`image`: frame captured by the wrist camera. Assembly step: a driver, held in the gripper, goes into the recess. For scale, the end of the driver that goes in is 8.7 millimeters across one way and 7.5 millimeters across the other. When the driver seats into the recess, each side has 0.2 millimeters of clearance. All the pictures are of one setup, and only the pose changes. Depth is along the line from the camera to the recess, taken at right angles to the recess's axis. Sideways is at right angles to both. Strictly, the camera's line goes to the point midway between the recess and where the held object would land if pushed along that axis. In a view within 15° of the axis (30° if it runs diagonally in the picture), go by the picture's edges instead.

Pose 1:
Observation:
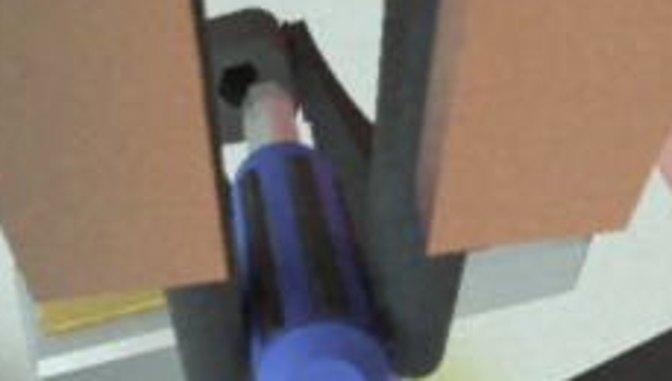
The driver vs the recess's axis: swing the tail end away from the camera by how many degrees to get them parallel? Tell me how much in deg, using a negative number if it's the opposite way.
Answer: 3
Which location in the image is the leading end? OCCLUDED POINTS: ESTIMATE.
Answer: (265, 102)
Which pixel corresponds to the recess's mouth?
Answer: (241, 85)
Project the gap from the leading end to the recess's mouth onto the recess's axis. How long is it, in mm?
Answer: 7.7 mm

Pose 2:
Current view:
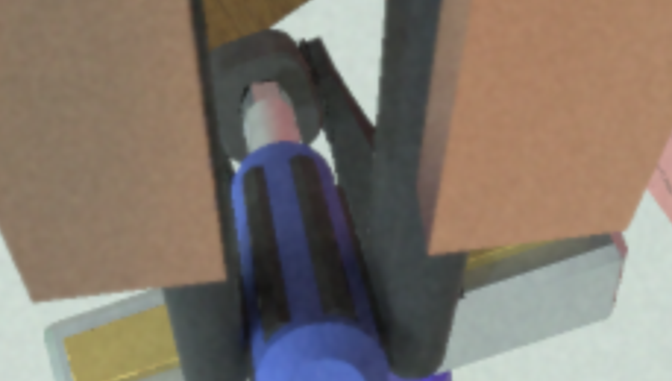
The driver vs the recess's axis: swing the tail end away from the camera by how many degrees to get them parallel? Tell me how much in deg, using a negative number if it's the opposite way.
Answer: -1
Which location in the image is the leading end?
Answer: (265, 102)
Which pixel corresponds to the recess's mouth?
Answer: (263, 103)
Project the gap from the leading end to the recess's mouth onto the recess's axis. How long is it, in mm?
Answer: 4.9 mm

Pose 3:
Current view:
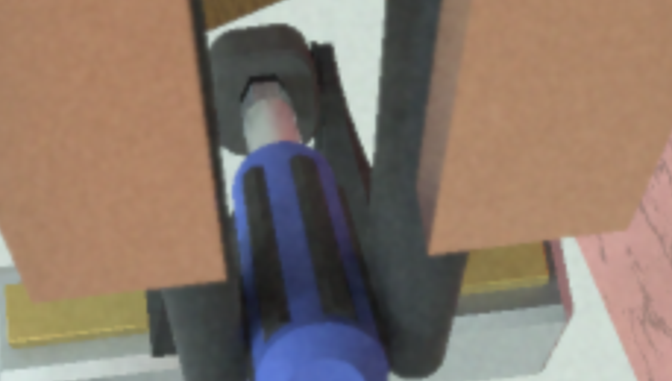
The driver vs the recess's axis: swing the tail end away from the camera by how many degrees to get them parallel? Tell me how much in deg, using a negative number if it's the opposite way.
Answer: 0
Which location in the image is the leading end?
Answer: (265, 102)
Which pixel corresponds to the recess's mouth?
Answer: (264, 96)
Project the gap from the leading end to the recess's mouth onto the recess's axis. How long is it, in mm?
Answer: 2.9 mm

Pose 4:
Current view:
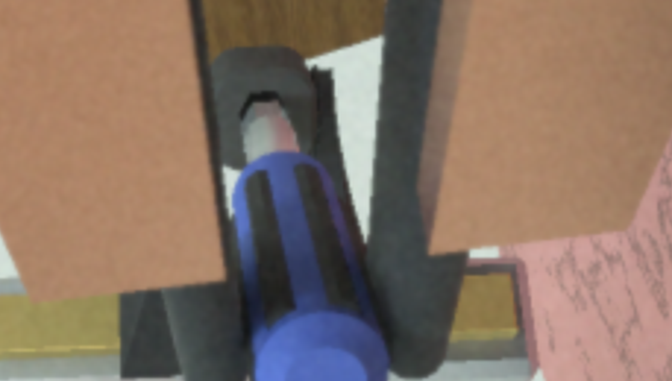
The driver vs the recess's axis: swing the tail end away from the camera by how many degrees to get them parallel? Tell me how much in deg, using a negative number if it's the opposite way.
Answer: 0
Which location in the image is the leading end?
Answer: (265, 122)
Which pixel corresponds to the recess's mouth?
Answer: (263, 113)
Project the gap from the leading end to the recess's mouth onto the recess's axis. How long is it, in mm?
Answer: 4.9 mm

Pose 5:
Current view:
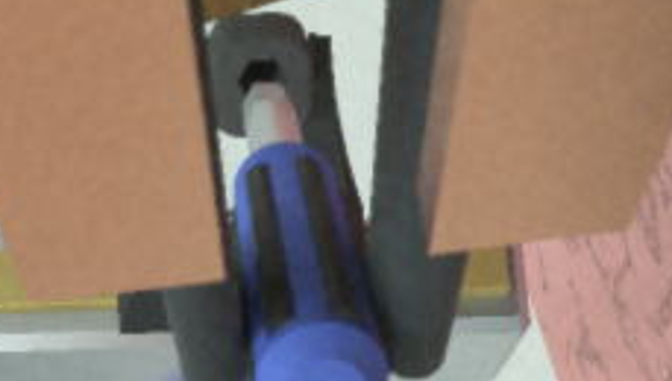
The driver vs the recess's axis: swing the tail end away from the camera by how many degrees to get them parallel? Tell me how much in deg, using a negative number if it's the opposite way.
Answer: 0
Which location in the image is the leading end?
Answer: (266, 103)
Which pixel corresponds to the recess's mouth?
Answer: (262, 81)
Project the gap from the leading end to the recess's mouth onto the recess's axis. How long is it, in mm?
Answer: 11.2 mm

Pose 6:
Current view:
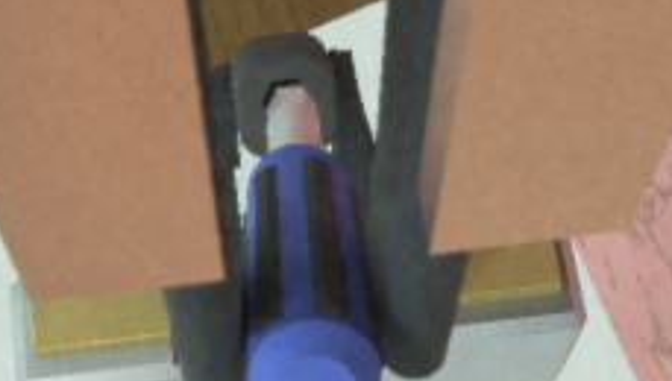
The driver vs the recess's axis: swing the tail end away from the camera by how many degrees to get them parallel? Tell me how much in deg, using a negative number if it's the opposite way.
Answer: 0
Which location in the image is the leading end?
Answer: (291, 106)
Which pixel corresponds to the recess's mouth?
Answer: (286, 100)
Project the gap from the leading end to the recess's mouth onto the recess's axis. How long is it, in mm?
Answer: 11.5 mm
